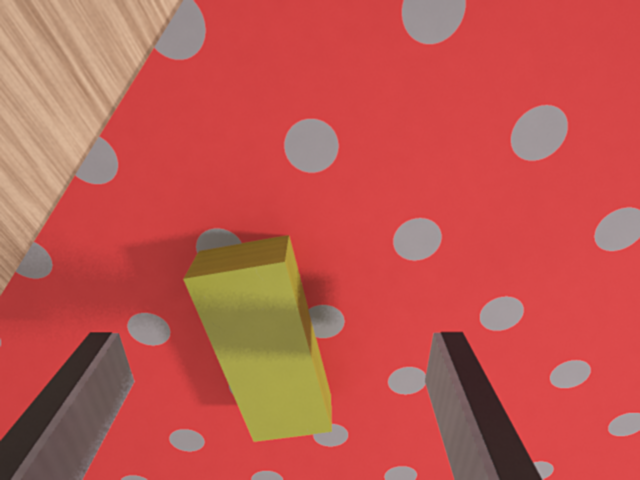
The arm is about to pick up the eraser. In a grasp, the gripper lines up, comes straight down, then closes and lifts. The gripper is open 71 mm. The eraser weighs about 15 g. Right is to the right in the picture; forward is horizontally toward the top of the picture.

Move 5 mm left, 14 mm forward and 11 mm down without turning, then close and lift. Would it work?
Yes.
